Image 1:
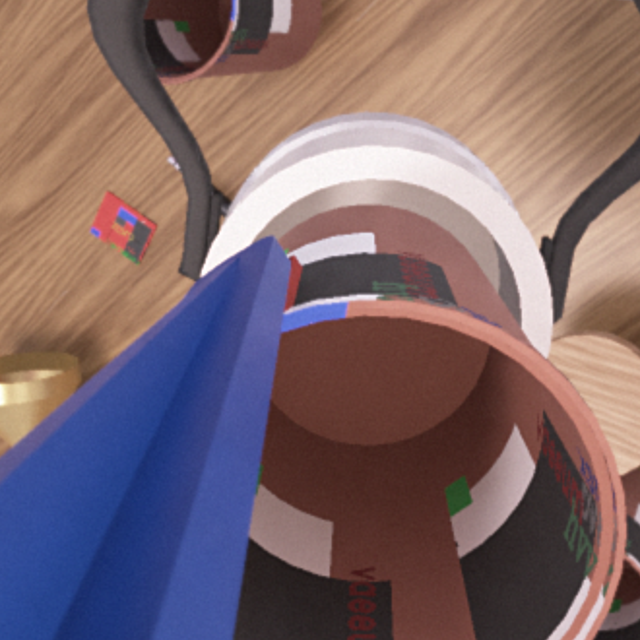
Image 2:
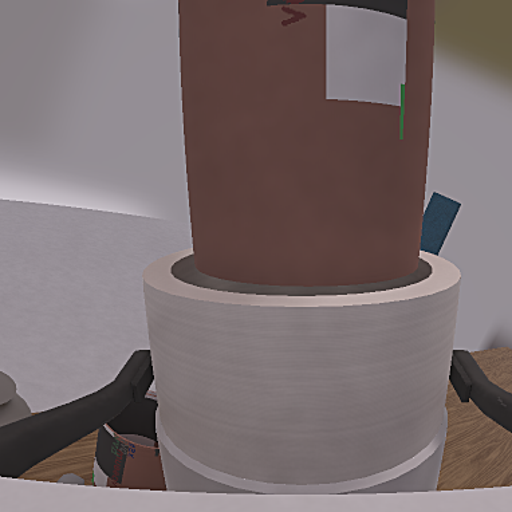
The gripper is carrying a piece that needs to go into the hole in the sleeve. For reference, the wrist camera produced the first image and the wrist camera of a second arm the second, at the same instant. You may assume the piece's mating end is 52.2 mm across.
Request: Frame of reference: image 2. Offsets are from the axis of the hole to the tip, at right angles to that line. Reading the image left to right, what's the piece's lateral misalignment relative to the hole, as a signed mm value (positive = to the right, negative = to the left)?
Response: +1.2 mm
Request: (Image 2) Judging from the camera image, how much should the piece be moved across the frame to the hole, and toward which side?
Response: 1.2 mm toward the left
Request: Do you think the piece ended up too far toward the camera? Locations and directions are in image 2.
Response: No
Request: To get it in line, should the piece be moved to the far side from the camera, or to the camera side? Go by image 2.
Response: To the camera side, 1.0 mm.
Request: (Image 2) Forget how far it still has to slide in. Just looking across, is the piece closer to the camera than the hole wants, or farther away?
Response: farther away
